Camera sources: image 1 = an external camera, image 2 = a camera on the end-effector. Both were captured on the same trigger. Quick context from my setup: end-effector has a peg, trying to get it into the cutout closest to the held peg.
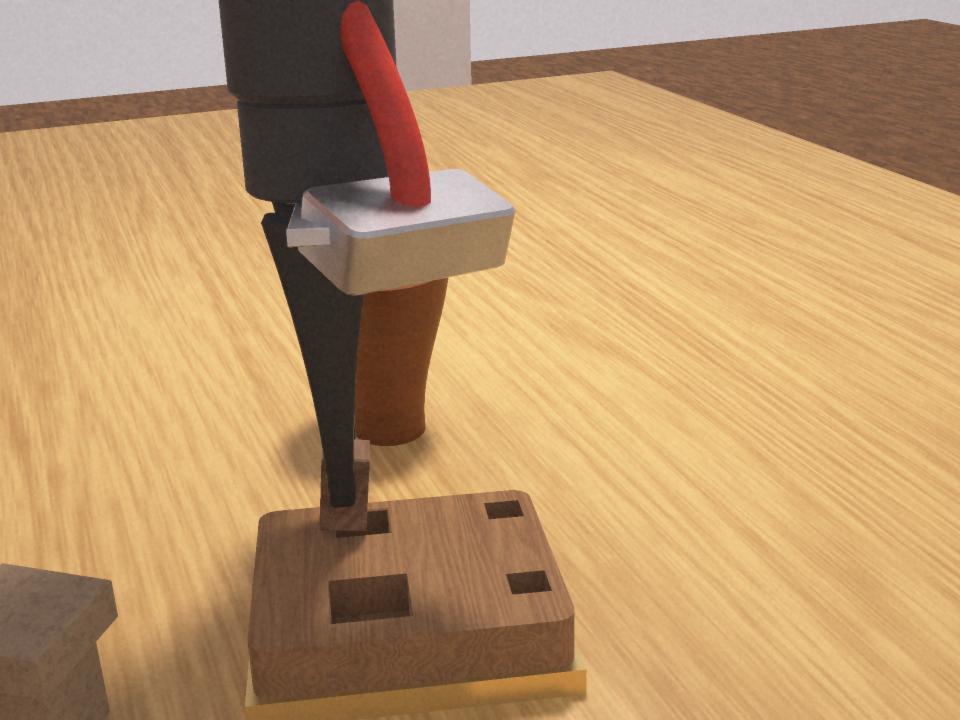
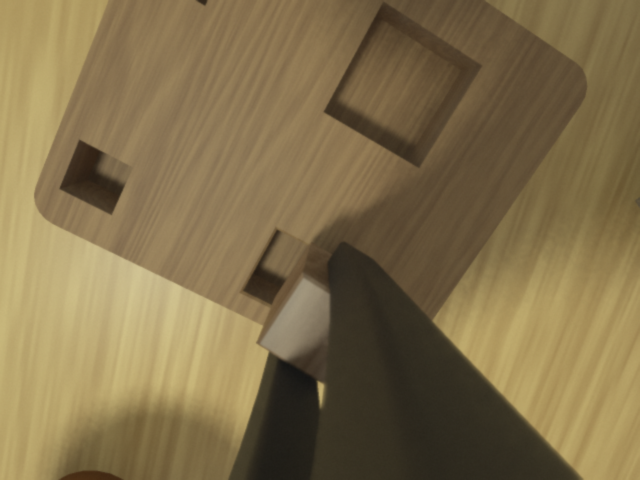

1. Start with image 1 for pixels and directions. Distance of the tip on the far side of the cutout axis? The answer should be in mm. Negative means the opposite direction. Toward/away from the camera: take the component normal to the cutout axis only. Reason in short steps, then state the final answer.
Image 1: tip at (343, 519), cutout at (362, 522)
Image 2: tip at (321, 286), cutout at (292, 278)
Let g be the gap along the axis, d the offset away from image 1's camera, and s the offset to the right in image 1
s ≈ -7.9 mm
In image 1 it looks 1.7 mm out along the axis: 0.88 g + 0.47 d = 1.7
In image 2 it looks 1.7 mm out along the axis: 0.37 g + 0.85 d - 0.38 s = 1.7
Solving: g = 3.6 mm, d = -3.1 mm
=> -3.1
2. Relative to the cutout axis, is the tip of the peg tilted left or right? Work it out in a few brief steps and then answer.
Tip at (343, 519)
10 mm back along its center line: (344, 498)
If it were straight, that would be at (341, 498)
The difference has a component of 2.5 px right
At about 2.45 px/mm, that's 2.5 / 2.45 = 1.0 mm
Its rear end leans asin(1.0 / 10) = 6° that way, so its tip points left
=> left
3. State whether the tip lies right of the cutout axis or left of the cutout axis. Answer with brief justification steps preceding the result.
Tip at (343, 519), cutout at (362, 522)
Gap along the axis ≈ 3.6 mm
Pushed straight in, it lands at (344, 527)
Its miss has a component of 19.1 px left
Scale that way ≈ 2.41 px/mm
Offset = 19.1 / 2.41 = 7.9 mm
=> left
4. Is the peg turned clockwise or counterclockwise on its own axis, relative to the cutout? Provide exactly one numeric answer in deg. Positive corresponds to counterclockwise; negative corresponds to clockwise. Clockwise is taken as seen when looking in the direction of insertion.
-3
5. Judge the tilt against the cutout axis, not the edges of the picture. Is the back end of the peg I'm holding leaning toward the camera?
Yes.
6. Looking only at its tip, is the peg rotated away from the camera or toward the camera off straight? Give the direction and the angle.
Away from the camera, 3°
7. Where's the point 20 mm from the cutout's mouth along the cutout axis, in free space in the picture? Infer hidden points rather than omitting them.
(359, 479)
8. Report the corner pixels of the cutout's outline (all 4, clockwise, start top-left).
(336, 512), (386, 508), (390, 532), (337, 536)
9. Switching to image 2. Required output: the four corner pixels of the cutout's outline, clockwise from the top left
(276, 229), (342, 264), (306, 323), (242, 291)
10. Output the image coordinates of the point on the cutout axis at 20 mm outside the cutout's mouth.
(289, 307)
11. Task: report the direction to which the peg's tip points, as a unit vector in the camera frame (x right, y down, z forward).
[0.04, -0.20, 0.98]
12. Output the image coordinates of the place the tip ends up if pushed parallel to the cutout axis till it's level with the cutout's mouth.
(321, 281)
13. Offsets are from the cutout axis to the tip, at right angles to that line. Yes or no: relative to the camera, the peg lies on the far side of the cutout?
Yes
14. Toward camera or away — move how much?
1.1 mm toward the camera.
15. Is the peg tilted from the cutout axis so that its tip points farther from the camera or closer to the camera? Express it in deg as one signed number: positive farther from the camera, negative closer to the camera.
5
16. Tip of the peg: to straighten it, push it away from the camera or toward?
Toward
